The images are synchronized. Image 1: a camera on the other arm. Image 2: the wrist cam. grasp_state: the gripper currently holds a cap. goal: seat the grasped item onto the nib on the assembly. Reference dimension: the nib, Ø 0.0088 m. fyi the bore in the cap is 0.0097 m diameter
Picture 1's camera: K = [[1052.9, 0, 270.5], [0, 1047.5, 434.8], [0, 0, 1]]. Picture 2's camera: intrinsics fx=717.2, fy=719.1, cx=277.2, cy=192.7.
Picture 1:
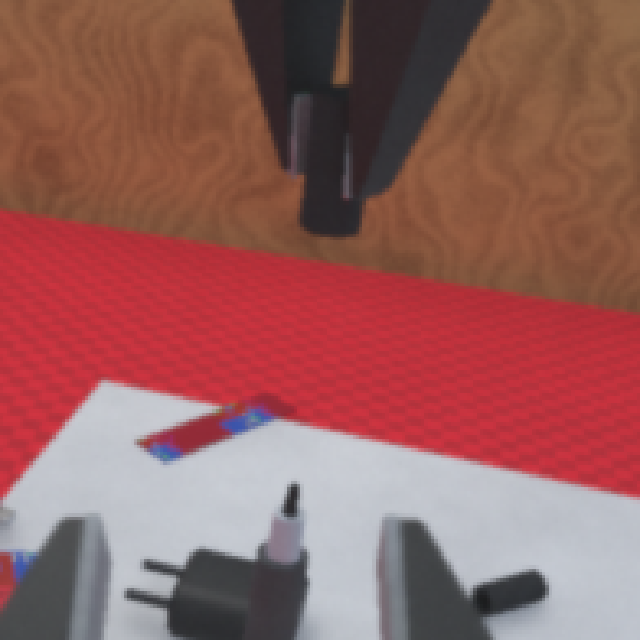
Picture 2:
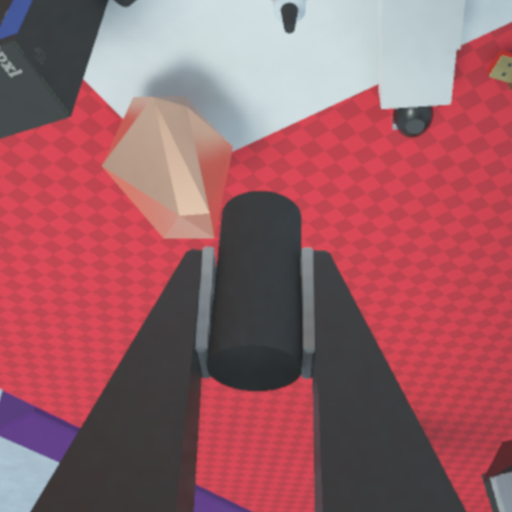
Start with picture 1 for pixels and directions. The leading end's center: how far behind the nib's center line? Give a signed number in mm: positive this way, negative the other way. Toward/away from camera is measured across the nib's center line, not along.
6.1
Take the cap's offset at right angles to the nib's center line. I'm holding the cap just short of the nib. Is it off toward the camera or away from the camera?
It's off away from the camera.
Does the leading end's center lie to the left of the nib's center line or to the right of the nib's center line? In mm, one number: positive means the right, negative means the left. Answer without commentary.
-1.6
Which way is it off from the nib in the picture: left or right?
Left
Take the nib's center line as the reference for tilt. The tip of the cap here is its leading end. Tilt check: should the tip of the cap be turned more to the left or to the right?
left
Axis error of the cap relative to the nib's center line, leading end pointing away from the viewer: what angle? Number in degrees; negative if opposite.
1.1
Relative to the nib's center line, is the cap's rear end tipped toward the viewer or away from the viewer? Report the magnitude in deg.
1.1 degrees toward
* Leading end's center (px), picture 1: (329, 227)
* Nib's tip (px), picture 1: (294, 485)
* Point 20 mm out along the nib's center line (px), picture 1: (306, 412)
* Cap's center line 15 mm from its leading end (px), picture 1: (338, 158)
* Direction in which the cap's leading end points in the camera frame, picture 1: [-0.09, 0.85, 0.51]
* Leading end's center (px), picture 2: (261, 216)
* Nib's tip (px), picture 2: (289, 29)
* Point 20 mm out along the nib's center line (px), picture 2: (290, 81)
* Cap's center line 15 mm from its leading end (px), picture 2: (258, 290)
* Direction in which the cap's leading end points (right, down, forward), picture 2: [0.02, -0.74, 0.67]
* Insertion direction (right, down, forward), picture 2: [0.01, -0.72, 0.70]
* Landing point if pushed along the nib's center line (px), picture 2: (267, 14)
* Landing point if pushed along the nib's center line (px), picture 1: (290, 471)
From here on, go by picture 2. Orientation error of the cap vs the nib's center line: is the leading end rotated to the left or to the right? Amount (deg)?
0.9 degrees right
